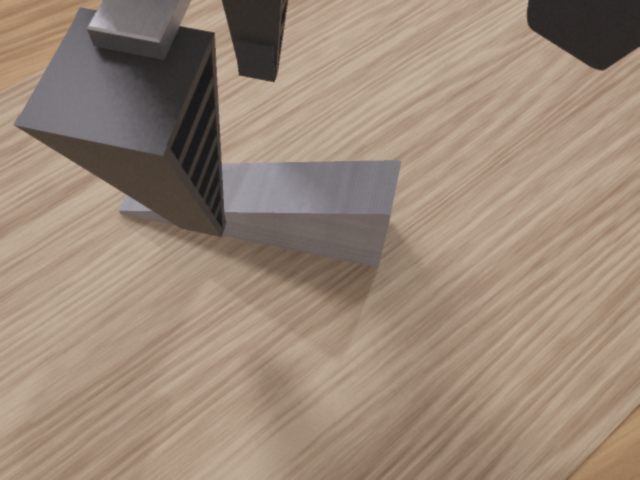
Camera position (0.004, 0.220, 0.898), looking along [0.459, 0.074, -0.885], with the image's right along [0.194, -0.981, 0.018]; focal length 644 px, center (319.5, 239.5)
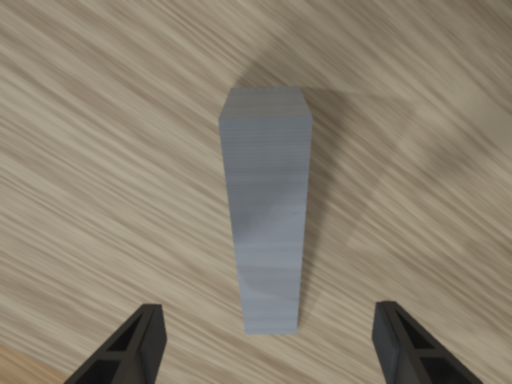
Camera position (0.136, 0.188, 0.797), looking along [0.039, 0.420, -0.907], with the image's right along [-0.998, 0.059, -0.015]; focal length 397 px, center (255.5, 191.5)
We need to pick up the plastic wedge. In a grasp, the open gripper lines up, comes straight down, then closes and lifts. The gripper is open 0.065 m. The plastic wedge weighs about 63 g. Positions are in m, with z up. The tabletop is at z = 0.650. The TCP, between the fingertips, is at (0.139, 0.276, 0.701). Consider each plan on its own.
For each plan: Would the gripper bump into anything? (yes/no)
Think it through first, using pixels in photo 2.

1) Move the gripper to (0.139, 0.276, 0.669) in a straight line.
Path of the gripper's tip: (268, 320) to (267, 261)
Height above the table: 0.051 m to 0.019 m
Nothing is in the way.
Answer: no

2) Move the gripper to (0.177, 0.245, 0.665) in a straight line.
Path of the gripper's tip: (268, 320) to (157, 189)
Height above the table: 0.051 m to 0.015 m
After 0.034 m, a finger hits the plastic wedge at (303, 221).
Answer: yes

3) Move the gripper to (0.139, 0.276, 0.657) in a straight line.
Path of the gripper's tip: (268, 320) to (267, 243)
Height above the table: 0.051 m to 0.007 m
Nothing is in the way.
Answer: no

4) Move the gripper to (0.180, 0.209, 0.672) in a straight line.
Path of the gripper's tip: (268, 320) to (124, 91)
Height above the table: 0.051 m to 0.022 m
After 0.041 m, a finger hits the plastic wedge at (307, 185).
Answer: yes

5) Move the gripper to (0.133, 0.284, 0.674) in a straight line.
Path of the gripper's tip: (268, 320) to (284, 283)
Height above the table: 0.051 m to 0.024 m
Nothing is in the way.
Answer: no
